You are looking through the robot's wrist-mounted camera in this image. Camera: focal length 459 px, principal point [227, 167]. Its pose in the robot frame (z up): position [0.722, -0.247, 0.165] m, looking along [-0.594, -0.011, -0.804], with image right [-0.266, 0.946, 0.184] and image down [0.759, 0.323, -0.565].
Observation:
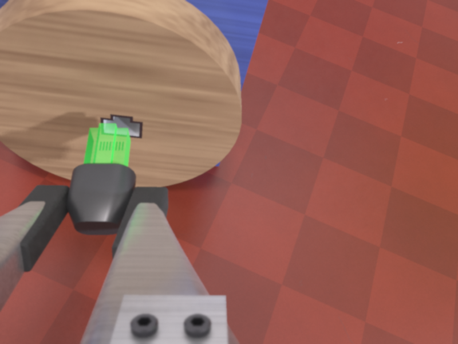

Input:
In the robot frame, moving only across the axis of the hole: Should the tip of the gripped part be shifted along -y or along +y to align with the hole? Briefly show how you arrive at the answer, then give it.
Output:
Move right ≈ 3.2 mm, along [-0.28, 0.95, -0.11]
Move farther from the camera ≈ 8.7 mm, along [0.03, -0.10, -0.99]
y: 3.2 × 0.95 + 8.7 × -0.1 = 2.2 mm
Final answer: +y

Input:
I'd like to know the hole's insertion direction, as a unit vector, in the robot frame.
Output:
[-0.96, -0.28, 0.00]

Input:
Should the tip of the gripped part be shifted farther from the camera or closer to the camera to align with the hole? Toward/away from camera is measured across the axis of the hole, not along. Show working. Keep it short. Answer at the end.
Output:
Tip at [110, 134], hole at [121, 128]
Gap along the axis ≈ 10.1 mm
Pushed straight in, it lands at [114, 110]
Its miss has a component of 16.7 px closer to the camera
Scale that way ≈ 1.92 px/mm
Offset = 16.7 / 1.92 = 8.7 mm
Final answer: Farther

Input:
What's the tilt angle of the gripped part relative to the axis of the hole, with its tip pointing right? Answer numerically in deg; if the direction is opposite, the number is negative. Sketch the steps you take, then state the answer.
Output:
Tip at [110, 134]
30 mm back along its center line: [98, 219]
If it were straight, that would be at [96, 218]
The difference has a component of 2.5 px right
At about 3.74 px/mm, that's 2.5 / 3.74 = 0.7 mm
Its back end leans asin(0.7 / 30) = 1° that way, so its tip points left
Final answer: -1

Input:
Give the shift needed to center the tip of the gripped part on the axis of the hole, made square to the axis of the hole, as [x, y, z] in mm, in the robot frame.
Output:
[-0.6, 2.1, -9.0]

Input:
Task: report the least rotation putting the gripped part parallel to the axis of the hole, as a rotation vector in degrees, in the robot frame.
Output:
[0, -1, -1]

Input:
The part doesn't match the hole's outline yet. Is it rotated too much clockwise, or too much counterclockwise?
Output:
It's rotated too much counterclockwise.

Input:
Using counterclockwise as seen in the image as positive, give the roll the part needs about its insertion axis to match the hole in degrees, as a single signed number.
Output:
-8

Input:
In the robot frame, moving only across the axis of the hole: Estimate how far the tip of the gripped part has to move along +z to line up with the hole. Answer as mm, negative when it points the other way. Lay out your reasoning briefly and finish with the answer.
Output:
Move right ≈ 3.2 mm, along [-0.28, 0.95, -0.11]
Move farther from the camera ≈ 8.7 mm, along [0.03, -0.10, -0.99]
z: 3.2 × -0.11 + 8.7 × -0.99 = -9.0 mm
Final answer: -9.0

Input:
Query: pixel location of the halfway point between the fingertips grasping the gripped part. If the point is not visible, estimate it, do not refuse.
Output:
[103, 197]

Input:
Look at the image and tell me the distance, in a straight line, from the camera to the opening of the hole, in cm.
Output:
16.2 cm

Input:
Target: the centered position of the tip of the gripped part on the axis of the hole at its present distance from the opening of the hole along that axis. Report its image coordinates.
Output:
[118, 151]
